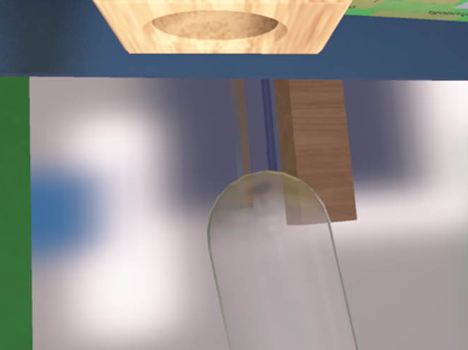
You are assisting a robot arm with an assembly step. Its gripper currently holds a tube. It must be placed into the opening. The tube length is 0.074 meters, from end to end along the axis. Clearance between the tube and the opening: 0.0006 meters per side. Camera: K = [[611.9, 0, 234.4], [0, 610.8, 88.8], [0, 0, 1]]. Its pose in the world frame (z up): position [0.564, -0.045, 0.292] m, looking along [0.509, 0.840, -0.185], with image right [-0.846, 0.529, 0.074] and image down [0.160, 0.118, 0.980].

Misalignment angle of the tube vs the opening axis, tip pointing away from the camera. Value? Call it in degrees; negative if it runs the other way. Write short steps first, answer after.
If it were straight, the tube would be seen about 87° from end-on
It's seen about 93° from end-on
Its tail end leans 93 - 87 = 6° away from the camera, so its tip points towards the camera
Answer: -6
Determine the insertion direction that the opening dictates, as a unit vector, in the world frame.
[-0.06, 0.04, -1.00]
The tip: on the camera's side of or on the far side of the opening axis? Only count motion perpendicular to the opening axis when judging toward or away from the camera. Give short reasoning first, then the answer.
Tip at (255, 173), opening at (215, 32)
Gap along the axis ≈ 30.5 mm
Pushed straight in, it lands at (254, 36)
Its miss has a component of 3.6 px away from the camera
Scale that way ≈ 1.22 px/mm
Offset = 3.6 / 1.22 = 3.0 mm
Answer: far side
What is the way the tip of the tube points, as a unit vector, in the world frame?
[0.07, -0.15, -0.99]
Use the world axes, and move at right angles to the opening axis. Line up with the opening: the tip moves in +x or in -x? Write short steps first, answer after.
Move right ≈ -8.8 mm, along [-0.85, 0.53, 0.07]
Move away from the camera ≈ -3.0 mm, along [0.53, 0.85, 0.00]
x: -8.8 × -0.85 + -3.0 × 0.53 = 5.9 mm
Answer: +x
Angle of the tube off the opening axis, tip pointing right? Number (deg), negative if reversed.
-12
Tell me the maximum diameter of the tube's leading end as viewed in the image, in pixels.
24
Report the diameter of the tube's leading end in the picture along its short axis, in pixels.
1
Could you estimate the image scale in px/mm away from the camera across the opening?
1.3
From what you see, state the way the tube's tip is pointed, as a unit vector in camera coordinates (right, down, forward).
[-0.21, -0.97, 0.10]
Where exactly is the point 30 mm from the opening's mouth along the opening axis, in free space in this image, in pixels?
(214, 169)
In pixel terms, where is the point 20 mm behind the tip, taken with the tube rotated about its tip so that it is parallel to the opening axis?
(256, 269)
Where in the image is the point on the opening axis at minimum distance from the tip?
(214, 172)
